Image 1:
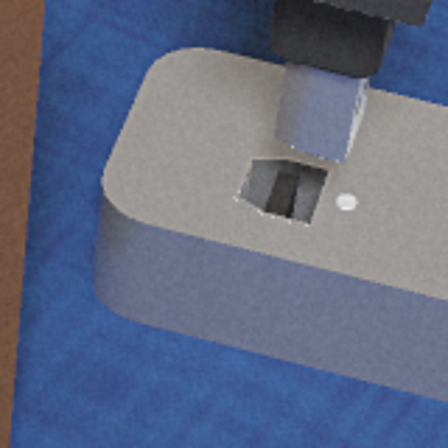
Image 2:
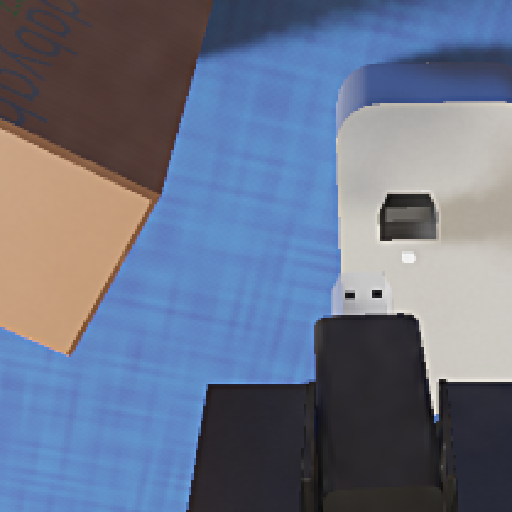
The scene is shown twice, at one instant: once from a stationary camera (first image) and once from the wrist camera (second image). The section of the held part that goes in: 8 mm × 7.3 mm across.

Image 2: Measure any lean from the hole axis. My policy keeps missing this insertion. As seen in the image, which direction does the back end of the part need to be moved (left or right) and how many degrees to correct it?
Left, 3.0 degrees

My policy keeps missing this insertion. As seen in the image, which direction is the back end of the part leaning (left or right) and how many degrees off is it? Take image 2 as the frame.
Right, 3.0 degrees

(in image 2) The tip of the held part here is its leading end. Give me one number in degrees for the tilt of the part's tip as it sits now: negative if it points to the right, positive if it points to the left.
+3.0°

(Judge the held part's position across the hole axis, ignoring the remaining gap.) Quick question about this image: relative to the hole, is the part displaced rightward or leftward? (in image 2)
It's displaced leftward.

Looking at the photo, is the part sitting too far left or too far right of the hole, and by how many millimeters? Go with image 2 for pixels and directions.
Too far left, 6.9 mm

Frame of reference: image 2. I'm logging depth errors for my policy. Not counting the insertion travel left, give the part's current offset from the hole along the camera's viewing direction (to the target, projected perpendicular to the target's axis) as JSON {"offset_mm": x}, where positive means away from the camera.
{"offset_mm": 3.3}
